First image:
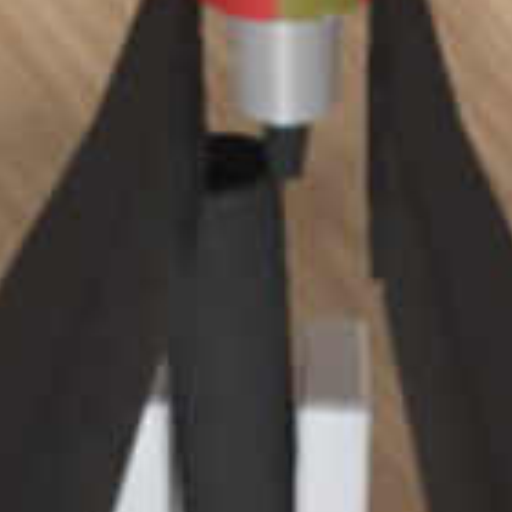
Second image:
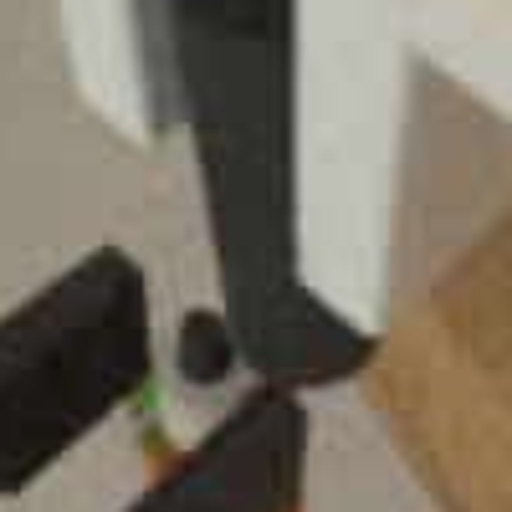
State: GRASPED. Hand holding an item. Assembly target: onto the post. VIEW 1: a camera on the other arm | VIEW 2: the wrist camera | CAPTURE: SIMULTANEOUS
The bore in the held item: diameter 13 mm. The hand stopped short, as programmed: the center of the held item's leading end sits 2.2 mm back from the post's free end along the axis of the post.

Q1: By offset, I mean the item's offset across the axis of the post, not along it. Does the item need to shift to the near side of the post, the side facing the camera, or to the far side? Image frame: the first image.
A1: near

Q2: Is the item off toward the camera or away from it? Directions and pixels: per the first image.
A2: away

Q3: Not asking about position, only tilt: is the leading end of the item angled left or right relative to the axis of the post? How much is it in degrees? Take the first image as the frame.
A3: left, 2.2°

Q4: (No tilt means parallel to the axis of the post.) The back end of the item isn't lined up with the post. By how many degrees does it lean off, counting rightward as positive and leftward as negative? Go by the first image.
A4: +2.2°
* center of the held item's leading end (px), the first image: (216, 160)
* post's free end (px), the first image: (286, 172)
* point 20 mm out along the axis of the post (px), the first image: (288, 326)
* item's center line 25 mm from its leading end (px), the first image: (229, 343)
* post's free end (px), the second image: (199, 323)
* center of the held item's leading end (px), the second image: (306, 320)
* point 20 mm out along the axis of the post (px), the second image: (180, 221)
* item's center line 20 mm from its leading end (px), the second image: (297, 210)
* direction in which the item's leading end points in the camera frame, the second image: [0.04, 0.42, 0.91]
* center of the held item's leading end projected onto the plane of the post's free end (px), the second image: (307, 329)
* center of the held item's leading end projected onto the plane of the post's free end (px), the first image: (215, 143)
